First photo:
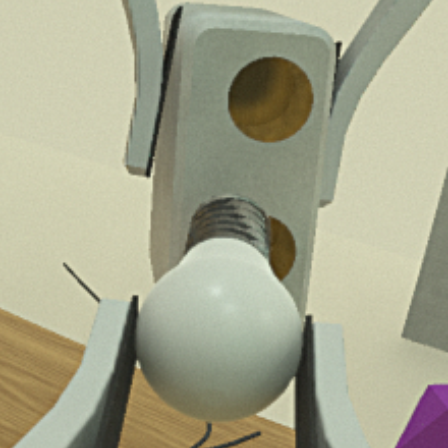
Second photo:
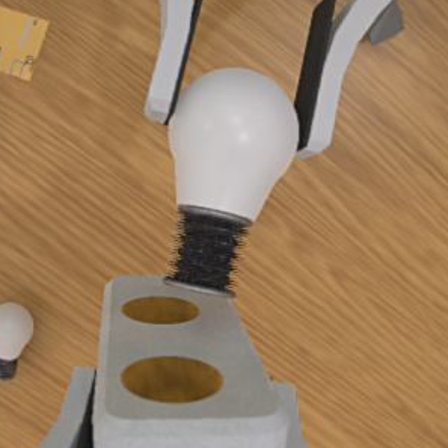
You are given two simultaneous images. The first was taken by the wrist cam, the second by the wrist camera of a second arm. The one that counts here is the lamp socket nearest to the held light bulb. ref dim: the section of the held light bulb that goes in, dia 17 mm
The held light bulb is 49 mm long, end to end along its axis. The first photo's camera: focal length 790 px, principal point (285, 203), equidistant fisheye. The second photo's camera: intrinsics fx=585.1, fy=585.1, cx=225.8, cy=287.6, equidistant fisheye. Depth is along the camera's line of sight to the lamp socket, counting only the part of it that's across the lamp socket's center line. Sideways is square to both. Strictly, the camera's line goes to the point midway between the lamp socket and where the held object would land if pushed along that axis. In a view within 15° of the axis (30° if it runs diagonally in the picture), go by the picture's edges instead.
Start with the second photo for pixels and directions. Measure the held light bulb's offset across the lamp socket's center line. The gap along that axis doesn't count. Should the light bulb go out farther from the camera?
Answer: Yes
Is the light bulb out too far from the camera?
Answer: No
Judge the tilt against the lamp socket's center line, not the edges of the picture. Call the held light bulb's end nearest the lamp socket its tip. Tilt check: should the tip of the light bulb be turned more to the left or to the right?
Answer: right
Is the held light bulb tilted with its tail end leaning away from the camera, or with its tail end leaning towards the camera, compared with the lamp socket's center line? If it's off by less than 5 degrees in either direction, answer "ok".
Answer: away
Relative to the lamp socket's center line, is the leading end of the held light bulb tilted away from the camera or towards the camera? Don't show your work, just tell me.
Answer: towards
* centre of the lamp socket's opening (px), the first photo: (255, 253)
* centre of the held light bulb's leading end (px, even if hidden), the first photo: (231, 226)
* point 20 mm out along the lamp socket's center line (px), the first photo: (274, 290)
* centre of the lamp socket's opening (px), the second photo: (160, 309)
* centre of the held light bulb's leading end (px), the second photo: (198, 290)
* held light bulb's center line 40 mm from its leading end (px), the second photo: (238, 111)
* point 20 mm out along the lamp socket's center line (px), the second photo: (163, 224)
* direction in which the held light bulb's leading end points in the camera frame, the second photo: [-0.21, 0.98, 0.04]
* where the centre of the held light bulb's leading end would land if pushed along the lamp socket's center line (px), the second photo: (196, 324)
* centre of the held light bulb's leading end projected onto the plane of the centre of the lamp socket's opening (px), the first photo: (225, 215)
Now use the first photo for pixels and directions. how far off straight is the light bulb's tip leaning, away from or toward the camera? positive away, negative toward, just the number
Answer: -7.1°
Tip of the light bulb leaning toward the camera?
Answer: Yes
